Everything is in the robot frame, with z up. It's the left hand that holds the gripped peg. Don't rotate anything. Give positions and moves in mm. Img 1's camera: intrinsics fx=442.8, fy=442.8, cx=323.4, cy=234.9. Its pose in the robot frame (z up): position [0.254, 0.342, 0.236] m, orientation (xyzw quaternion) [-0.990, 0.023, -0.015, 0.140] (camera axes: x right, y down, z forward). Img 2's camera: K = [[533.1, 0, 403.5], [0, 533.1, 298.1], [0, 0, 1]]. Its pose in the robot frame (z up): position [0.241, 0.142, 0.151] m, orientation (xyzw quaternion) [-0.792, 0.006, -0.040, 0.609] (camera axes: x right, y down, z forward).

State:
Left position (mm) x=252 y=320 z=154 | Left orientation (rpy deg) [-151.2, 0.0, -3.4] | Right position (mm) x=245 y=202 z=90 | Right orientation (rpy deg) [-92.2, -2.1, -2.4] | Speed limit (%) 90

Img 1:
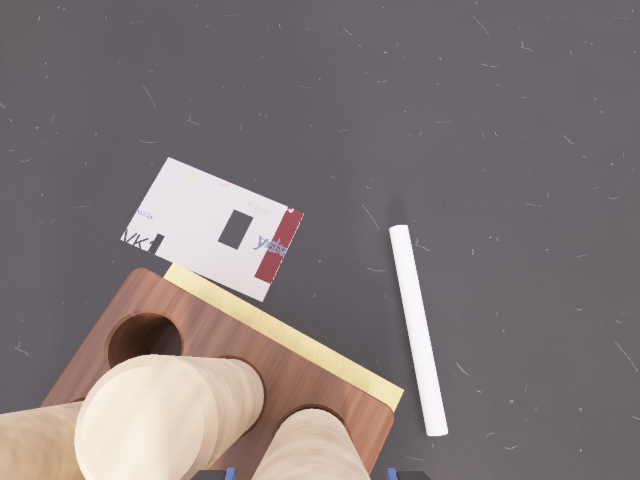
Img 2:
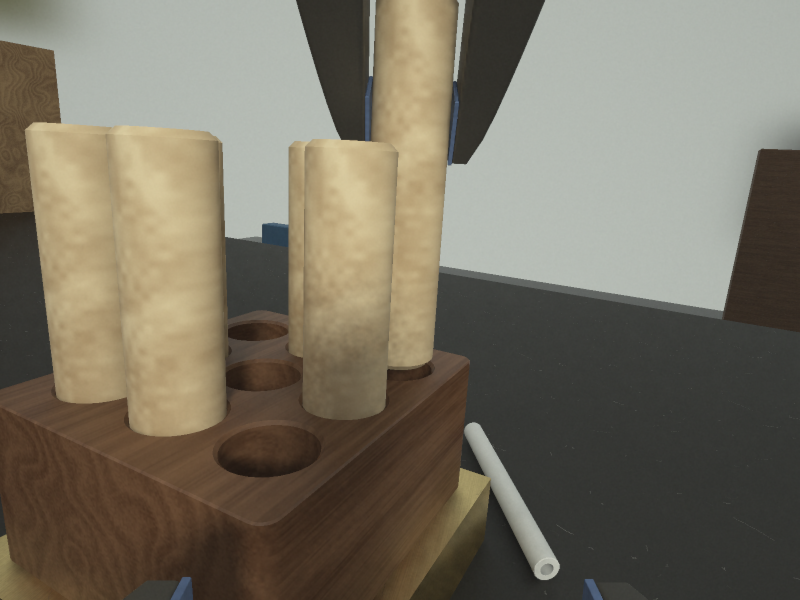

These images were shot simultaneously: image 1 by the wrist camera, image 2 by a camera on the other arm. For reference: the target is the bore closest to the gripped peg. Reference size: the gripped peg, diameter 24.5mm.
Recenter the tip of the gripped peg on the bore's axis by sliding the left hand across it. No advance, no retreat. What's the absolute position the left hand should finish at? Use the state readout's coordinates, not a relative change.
x=252 y=320 z=154
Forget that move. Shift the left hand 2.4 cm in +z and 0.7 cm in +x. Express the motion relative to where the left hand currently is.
x=7 y=0 z=24
